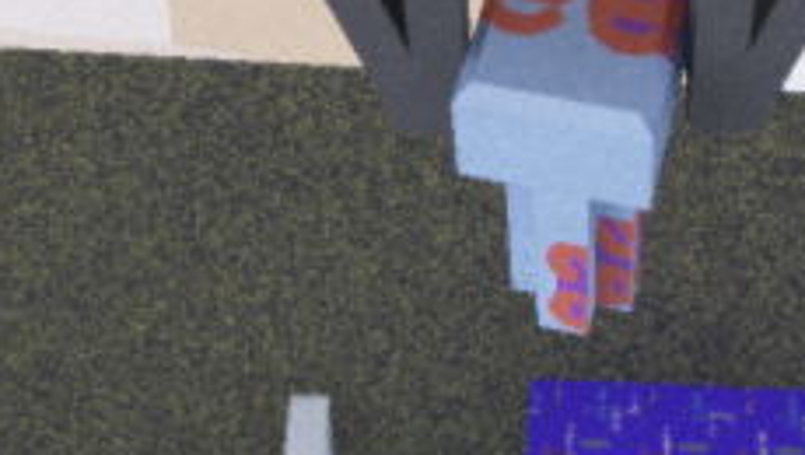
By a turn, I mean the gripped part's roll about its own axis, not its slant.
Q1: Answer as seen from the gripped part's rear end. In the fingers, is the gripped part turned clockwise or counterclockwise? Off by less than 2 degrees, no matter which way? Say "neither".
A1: clockwise
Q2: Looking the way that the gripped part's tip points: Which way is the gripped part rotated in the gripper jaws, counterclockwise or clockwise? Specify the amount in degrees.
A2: clockwise, 13 degrees
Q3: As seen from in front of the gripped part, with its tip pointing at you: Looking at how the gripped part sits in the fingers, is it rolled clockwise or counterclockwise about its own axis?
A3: counterclockwise
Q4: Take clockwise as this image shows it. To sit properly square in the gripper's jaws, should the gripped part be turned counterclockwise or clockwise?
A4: counterclockwise
